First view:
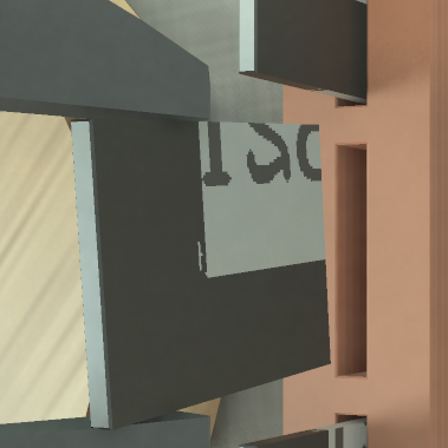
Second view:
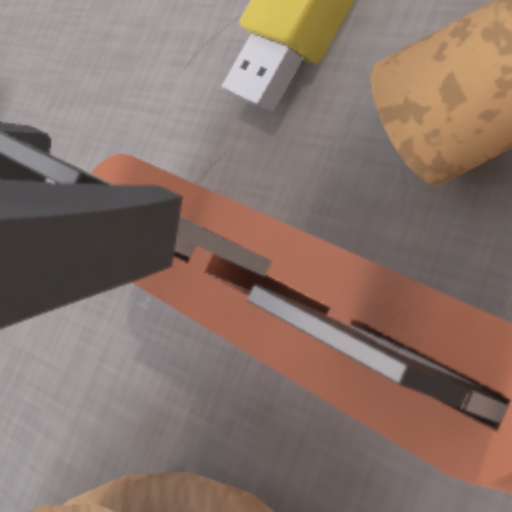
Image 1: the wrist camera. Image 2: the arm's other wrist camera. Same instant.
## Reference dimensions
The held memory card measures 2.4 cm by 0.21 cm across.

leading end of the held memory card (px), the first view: (317, 245)
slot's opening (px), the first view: (351, 260)
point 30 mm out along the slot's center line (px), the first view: (173, 258)
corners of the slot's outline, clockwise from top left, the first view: (336, 144), (366, 143), (366, 377), (336, 376)
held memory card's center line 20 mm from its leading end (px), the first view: (189, 262)
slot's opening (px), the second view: (262, 288)
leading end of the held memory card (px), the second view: (207, 238)
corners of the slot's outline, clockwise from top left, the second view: (214, 248), (329, 307), (317, 333), (203, 271)
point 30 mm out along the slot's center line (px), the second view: (94, 215)
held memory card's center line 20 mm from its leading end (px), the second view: (96, 187)
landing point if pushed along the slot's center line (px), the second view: (265, 265)
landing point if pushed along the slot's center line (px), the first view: (376, 246)
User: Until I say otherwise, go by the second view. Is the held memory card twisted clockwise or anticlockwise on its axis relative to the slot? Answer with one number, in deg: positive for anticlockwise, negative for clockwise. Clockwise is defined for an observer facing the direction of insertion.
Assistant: 0
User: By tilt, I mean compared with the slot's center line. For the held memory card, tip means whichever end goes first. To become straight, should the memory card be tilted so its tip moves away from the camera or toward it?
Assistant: It should be tilted so its tip moves toward the camera.
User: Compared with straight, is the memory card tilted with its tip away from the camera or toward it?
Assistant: It's tilted with its tip away from the camera.
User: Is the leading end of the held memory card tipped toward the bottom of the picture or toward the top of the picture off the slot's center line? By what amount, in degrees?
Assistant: 0 degrees
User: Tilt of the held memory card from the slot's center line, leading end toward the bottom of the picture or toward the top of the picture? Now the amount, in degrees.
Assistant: 0 degrees
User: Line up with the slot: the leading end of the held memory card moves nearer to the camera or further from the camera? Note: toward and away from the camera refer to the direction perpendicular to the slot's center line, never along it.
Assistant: nearer
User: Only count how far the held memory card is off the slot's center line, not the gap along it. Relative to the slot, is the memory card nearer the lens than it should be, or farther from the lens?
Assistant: Farther
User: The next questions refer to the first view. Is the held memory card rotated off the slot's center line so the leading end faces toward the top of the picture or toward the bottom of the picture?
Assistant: up
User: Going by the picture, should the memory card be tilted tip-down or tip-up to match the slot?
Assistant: tip-down
